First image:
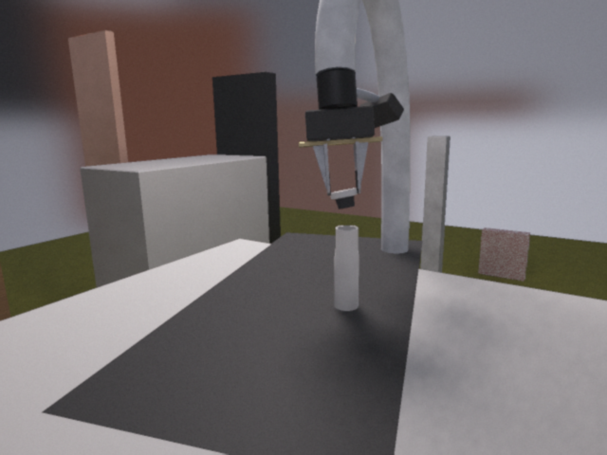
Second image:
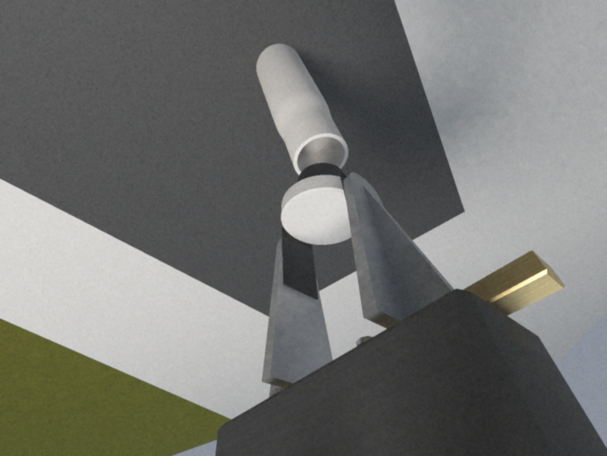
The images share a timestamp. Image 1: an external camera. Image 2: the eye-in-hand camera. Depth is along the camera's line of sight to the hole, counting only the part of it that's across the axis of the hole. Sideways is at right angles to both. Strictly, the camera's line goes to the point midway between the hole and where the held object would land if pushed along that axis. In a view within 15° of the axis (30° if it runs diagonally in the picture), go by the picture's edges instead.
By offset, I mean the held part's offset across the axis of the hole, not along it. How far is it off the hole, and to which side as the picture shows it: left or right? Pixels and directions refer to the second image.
4.5 mm to the left
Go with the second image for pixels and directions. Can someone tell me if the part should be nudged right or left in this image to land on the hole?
It should be nudged right.
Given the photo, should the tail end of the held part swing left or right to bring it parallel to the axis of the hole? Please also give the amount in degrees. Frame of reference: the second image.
13.5° right
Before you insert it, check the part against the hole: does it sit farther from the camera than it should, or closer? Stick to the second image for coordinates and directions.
Closer
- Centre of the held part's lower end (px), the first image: (346, 207)
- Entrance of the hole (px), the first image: (346, 227)
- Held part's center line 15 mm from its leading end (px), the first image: (344, 196)
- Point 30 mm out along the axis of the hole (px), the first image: (347, 206)
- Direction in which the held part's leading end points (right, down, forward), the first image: [0.20, 0.98, 0.09]
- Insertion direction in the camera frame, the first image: [0.02, 0.97, 0.24]
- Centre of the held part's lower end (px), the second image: (321, 181)
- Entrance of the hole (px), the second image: (321, 158)
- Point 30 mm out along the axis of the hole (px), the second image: (338, 195)
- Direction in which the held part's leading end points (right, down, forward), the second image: [-0.01, -0.77, 0.64]
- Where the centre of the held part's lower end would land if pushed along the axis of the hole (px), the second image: (307, 149)
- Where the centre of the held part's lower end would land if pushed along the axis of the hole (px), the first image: (346, 226)
